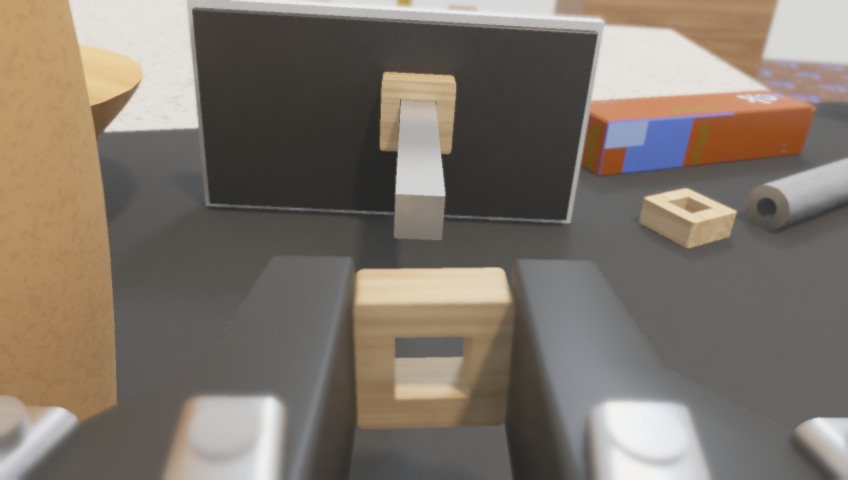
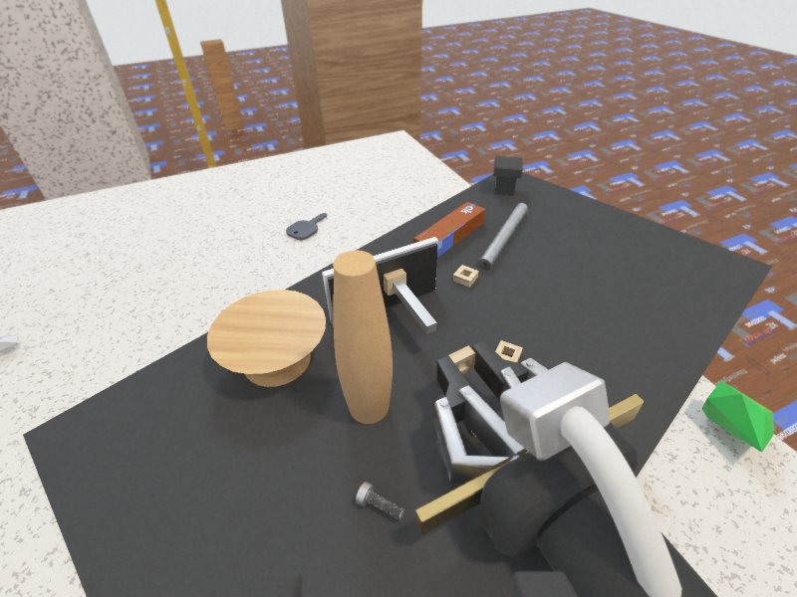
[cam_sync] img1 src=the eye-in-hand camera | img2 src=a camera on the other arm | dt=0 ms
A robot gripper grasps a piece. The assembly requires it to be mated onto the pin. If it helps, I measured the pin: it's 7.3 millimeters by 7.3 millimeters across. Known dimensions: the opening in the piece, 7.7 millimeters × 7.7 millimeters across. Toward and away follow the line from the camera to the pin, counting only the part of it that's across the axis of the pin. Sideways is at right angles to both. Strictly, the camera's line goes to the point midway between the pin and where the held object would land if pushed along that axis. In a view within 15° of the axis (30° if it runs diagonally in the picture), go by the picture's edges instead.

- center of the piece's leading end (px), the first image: x=429, y=329
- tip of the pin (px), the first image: x=419, y=217
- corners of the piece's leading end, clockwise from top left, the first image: x=356, y=268, x=504, y=266, x=495, y=384, x=360, y=386
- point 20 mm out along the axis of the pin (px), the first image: x=420, y=286
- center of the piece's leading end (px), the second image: x=457, y=358
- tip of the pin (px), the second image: x=431, y=328
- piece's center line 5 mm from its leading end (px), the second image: x=462, y=364
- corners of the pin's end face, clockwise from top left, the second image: x=427, y=326, x=436, y=322, x=436, y=330, x=426, y=334
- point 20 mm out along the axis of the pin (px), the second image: x=447, y=348
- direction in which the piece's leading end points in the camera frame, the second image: [-0.48, -0.58, 0.65]
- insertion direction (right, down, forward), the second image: [-0.45, -0.59, 0.66]
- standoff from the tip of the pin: 30.0 mm
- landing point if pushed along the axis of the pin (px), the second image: x=432, y=327
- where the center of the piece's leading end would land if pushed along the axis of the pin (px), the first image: x=425, y=214

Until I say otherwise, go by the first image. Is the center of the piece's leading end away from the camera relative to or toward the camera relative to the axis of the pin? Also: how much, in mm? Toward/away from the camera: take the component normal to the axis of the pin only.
toward, 0.5 mm

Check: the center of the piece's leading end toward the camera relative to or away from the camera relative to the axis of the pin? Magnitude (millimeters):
toward, 0.5 mm

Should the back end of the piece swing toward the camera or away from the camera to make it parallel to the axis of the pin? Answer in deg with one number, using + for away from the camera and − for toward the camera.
-0.1

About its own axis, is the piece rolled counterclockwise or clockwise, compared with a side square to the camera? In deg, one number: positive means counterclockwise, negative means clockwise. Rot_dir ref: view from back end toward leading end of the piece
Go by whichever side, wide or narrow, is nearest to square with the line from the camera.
-5.7

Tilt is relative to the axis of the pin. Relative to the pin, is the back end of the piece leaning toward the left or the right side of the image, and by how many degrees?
Toward the right side, 2.0 degrees

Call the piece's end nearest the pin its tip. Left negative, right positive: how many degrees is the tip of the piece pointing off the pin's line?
-2.0°

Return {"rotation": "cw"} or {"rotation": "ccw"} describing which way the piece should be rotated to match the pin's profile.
{"rotation": "cw"}

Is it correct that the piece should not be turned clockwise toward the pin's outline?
No

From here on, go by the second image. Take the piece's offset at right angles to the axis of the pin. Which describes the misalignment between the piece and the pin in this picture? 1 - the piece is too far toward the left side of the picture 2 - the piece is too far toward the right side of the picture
2

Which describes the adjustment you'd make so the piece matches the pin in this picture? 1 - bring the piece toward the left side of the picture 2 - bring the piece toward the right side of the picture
1
